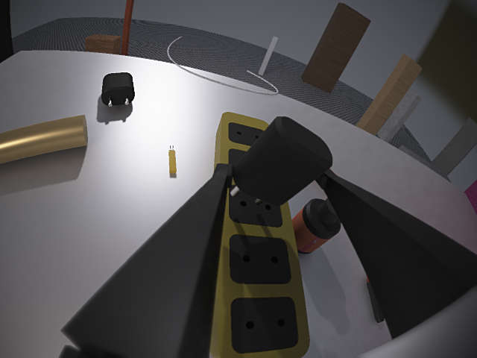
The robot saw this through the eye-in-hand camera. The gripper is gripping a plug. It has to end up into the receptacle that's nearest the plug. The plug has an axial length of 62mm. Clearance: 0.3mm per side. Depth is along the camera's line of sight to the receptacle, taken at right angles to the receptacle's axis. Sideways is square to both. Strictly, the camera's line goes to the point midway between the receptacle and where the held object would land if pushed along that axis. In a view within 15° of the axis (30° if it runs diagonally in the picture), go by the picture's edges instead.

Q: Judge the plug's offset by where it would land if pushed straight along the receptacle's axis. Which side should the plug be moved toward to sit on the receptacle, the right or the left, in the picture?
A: right

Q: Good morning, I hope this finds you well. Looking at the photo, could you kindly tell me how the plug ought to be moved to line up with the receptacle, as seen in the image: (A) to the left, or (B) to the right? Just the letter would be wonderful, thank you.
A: B

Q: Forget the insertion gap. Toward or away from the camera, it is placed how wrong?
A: Too much toward the camera

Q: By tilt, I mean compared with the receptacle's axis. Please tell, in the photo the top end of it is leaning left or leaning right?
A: right
